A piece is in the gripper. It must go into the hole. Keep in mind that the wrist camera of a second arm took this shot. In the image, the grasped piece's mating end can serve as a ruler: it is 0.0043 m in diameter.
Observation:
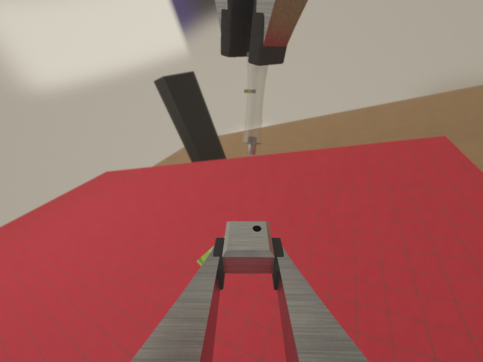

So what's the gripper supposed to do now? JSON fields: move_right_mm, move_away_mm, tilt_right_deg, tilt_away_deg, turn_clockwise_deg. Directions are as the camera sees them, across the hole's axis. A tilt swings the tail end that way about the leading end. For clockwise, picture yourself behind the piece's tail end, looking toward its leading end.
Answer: {"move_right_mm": 3.6, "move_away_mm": -6.7, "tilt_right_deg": -4, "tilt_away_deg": -5, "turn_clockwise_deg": 0}
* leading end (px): x=251, y=154
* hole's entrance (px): x=257, y=228
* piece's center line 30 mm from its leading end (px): x=255, y=89
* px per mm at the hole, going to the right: 1.7
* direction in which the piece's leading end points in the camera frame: [-0.05, 0.91, 0.41]
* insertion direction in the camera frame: [0.02, 0.88, 0.48]
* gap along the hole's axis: 44.7 mm
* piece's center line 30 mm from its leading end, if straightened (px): x=251, y=89
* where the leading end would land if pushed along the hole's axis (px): x=251, y=220
